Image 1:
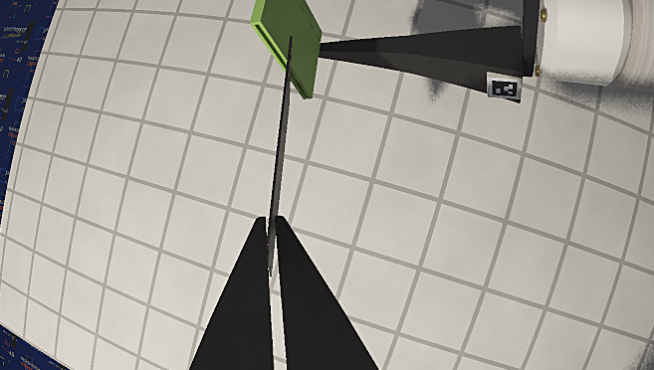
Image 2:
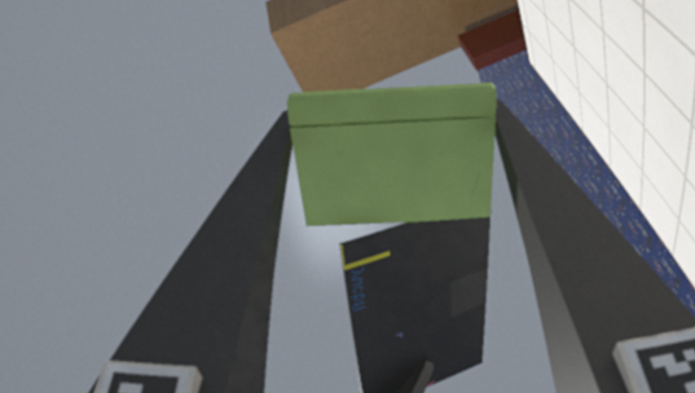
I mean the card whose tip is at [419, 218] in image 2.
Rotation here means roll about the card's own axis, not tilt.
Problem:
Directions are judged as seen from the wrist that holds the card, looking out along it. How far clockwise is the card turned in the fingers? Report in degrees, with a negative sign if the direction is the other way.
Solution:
0

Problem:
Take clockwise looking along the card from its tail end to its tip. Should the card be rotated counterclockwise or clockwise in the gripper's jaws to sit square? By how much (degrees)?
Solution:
0°
